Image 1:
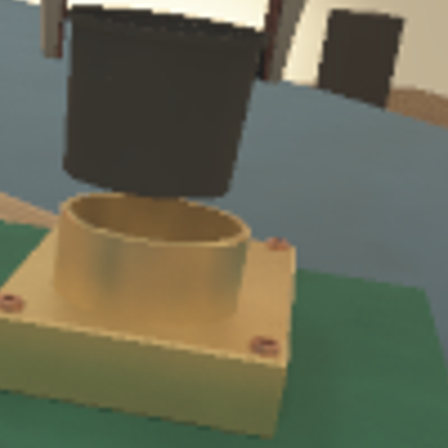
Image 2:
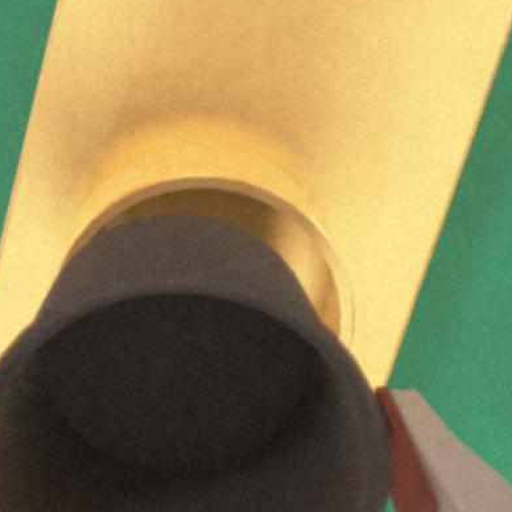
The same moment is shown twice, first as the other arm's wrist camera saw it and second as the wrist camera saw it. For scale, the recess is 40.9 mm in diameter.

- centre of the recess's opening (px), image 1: [155, 216]
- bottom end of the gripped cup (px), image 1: [146, 178]
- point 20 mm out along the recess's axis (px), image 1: [167, 131]
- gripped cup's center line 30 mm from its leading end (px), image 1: [165, 44]
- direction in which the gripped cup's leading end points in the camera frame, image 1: [-0.12, 0.91, 0.39]
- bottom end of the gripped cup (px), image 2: [176, 348]
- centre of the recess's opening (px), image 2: [201, 323]
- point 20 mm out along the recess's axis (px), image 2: [203, 381]
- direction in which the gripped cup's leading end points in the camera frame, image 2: [0.00, -0.26, 0.96]
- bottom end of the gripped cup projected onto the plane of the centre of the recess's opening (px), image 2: [177, 324]
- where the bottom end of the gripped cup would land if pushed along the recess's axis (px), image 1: [141, 215]
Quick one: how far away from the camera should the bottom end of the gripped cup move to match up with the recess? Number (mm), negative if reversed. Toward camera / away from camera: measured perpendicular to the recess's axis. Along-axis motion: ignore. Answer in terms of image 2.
-0.1
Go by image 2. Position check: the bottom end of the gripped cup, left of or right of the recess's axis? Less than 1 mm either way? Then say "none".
left
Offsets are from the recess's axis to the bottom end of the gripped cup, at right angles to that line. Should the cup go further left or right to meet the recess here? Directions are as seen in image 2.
right
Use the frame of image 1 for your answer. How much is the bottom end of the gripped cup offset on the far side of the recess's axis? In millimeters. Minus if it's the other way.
-0.7
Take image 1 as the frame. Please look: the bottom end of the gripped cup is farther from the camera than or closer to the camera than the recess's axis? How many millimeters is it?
closer, 0.7 mm
